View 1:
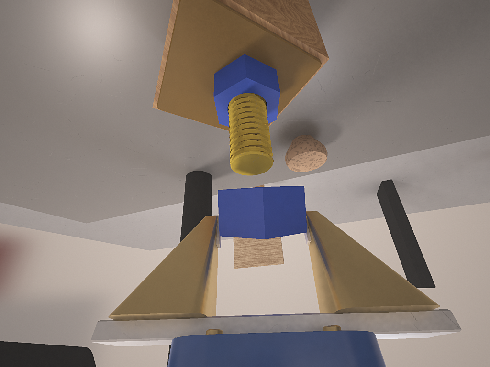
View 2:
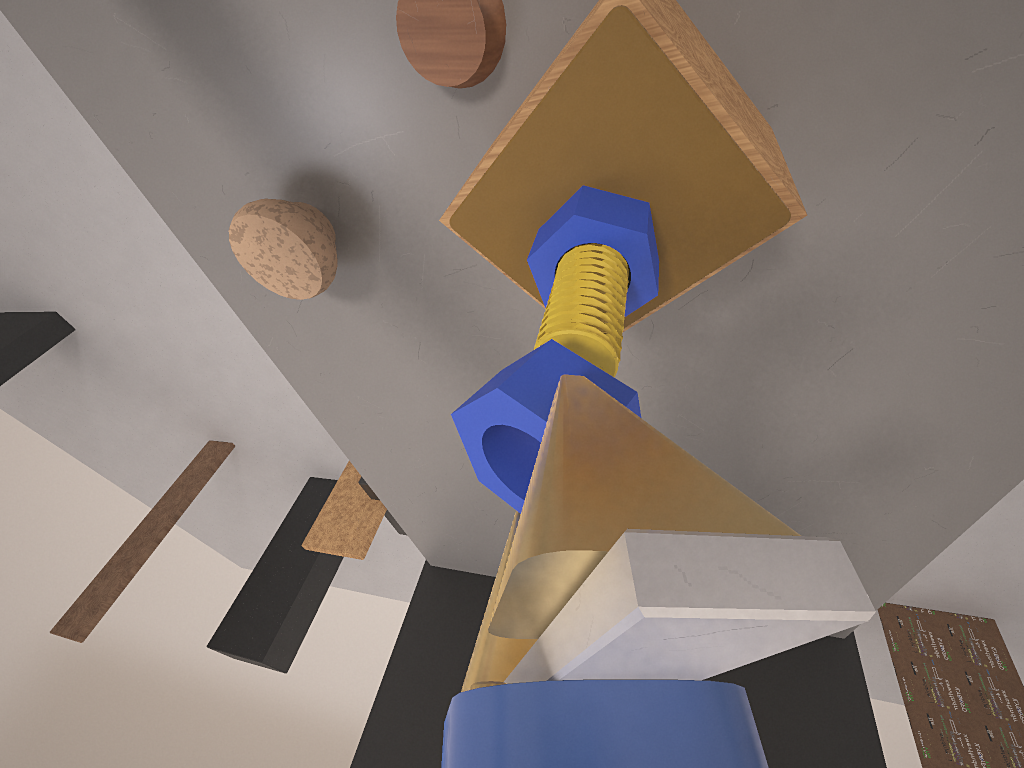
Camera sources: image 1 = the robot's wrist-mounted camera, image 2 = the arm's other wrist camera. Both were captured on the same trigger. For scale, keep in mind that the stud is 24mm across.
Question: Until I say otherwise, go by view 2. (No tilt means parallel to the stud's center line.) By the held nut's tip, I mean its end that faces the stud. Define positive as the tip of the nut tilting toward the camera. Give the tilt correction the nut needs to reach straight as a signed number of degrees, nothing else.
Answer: 4.0
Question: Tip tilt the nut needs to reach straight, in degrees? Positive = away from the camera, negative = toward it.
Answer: -4.0°
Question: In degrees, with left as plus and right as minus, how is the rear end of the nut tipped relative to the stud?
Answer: +23.2°
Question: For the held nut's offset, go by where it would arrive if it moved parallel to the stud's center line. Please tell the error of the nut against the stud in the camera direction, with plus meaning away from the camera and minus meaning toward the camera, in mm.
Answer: +3.1 mm
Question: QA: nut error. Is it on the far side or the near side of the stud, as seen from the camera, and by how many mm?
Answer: Far side, 3.1 mm
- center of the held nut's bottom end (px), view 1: [259, 188]
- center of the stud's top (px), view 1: [251, 165]
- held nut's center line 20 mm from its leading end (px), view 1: [261, 229]
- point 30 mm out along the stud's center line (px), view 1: [256, 220]
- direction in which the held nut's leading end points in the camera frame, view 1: [-0.05, -1.00, 0.06]
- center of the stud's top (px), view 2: [574, 364]
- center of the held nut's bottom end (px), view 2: [571, 415]
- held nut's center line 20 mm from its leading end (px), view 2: [525, 468]
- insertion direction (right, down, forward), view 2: [0.23, -0.72, 0.65]
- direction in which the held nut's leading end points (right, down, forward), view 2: [0.59, -0.55, 0.59]
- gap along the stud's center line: 14.8 mm
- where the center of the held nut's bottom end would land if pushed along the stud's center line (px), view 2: [579, 373]
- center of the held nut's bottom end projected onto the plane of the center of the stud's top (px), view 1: [257, 163]
